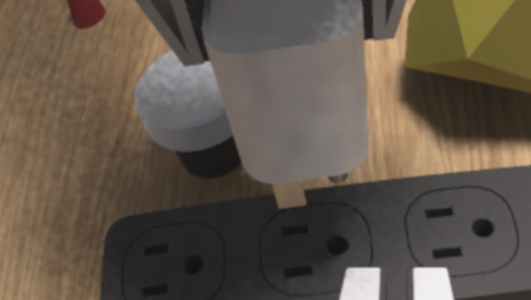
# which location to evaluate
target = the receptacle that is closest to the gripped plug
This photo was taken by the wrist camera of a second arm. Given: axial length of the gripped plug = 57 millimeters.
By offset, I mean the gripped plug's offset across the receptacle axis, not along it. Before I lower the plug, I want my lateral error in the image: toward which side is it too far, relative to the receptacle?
The right.
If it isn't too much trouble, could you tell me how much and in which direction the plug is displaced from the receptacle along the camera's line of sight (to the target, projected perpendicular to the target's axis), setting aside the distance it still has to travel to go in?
2.3 mm away from the camera
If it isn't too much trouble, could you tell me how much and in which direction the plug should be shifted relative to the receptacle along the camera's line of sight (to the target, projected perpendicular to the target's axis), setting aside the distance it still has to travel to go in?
2.3 mm toward the camera
